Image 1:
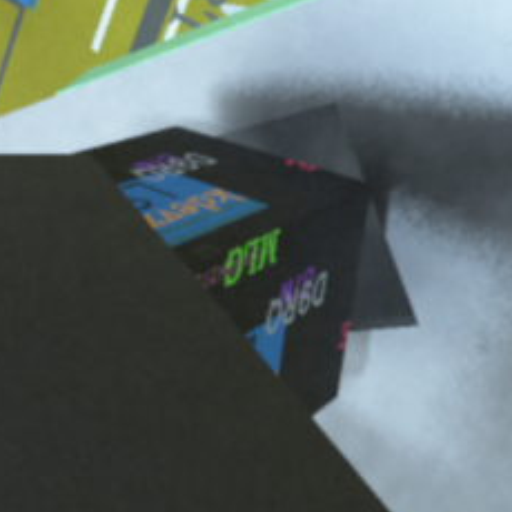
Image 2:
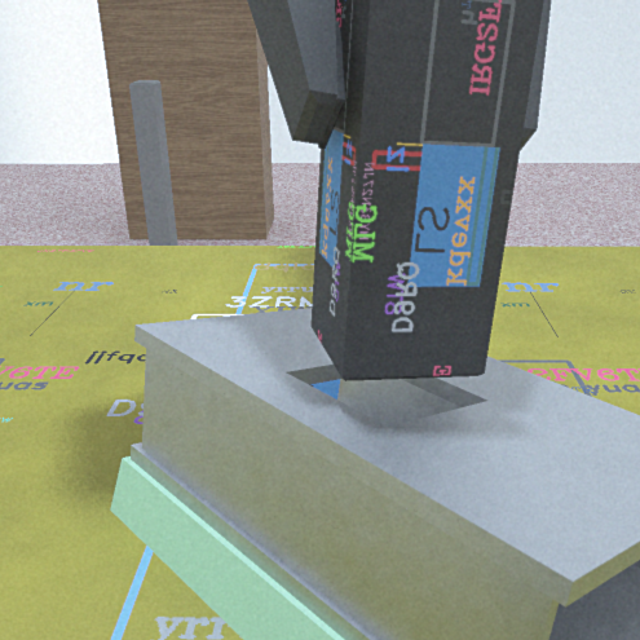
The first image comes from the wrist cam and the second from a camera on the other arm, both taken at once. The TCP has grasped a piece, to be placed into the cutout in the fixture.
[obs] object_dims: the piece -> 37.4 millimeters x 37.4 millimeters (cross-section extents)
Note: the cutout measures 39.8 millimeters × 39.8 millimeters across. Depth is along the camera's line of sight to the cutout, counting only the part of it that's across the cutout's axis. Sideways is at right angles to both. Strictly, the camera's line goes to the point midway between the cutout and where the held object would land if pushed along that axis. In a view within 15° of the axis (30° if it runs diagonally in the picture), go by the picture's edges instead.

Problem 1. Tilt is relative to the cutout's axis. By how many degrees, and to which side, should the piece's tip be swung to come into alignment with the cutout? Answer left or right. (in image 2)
3 degrees, left
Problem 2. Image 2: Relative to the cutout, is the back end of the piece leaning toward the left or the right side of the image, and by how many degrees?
Toward the left side, 3 degrees
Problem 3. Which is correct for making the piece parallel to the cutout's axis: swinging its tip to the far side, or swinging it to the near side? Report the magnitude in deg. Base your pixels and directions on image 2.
4 deg to the near side
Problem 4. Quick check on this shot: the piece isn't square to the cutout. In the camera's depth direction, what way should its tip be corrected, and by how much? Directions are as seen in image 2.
Toward the camera, 4°
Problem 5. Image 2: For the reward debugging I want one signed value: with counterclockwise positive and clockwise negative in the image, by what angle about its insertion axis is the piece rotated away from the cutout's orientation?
-28°
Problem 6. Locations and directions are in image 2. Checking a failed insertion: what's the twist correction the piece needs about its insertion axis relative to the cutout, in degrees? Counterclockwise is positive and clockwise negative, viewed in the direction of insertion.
28°
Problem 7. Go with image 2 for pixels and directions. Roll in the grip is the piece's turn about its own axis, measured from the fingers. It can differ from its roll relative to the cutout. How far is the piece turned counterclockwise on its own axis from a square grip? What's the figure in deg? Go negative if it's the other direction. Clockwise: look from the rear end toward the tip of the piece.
0
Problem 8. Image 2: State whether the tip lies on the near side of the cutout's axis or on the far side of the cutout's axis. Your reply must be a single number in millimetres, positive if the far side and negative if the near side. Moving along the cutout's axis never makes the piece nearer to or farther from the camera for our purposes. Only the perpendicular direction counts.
1.1
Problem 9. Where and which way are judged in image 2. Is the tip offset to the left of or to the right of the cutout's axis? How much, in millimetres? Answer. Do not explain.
0.1 mm left
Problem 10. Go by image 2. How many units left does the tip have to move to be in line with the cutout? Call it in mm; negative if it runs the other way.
-0.1
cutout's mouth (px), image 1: (276, 231)
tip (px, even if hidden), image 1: (256, 252)
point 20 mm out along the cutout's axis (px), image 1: (220, 269)
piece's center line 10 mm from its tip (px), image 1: (225, 267)
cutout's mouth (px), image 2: (386, 386)
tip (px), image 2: (392, 352)
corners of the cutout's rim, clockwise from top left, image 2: (285, 372), (385, 355), (488, 400), (388, 426)
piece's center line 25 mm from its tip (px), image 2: (401, 262)
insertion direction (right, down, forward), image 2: [-0.13, 0.93, 0.35]
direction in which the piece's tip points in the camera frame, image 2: [-0.07, 0.91, 0.41]
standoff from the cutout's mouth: 9.4 mm
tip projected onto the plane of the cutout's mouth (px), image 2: (386, 385)
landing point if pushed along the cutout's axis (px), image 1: (281, 234)
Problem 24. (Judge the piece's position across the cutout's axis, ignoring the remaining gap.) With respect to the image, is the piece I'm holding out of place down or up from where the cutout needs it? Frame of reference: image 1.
down
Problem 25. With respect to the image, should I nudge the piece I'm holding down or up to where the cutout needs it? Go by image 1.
up
